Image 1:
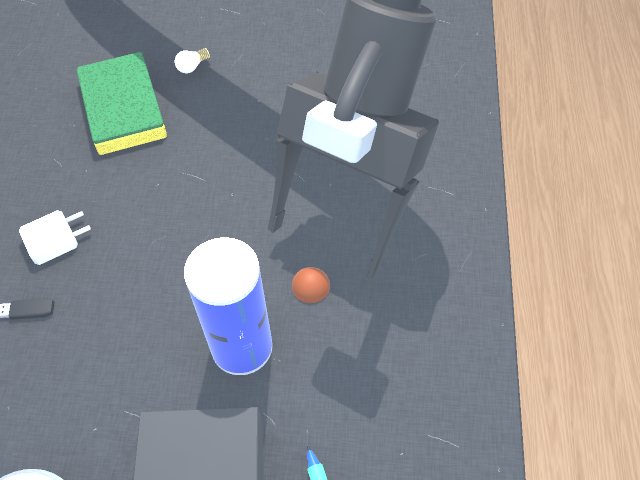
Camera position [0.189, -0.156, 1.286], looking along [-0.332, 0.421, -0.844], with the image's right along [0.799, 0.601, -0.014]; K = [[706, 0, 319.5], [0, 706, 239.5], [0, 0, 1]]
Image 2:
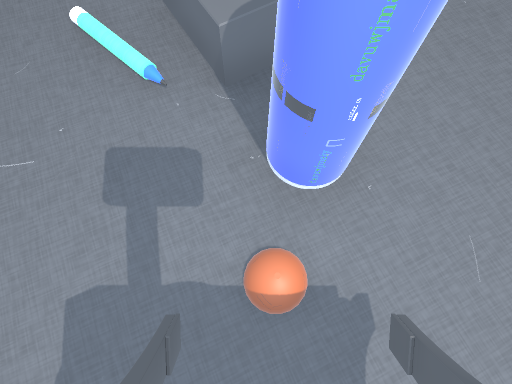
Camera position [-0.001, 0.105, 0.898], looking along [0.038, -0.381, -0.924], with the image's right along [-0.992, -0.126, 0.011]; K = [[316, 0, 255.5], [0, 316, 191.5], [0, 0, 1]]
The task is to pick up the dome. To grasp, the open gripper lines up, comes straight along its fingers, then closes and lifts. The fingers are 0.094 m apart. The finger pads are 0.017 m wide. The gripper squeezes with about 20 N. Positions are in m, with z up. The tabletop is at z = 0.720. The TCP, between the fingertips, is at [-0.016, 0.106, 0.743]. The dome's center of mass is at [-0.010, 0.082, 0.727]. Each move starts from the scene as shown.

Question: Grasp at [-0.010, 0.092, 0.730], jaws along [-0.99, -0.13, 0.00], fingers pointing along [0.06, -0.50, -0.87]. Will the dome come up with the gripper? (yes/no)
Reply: no

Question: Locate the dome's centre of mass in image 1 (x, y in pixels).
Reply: [310, 282]

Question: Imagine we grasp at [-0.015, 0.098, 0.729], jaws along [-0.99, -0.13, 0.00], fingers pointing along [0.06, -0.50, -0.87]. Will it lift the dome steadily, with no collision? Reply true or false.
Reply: false

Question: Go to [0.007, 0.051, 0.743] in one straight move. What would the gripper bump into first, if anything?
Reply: Nothing

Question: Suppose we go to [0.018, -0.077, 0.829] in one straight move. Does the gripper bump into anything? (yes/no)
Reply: yes

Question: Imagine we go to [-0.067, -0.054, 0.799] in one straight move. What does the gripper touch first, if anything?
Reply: The can
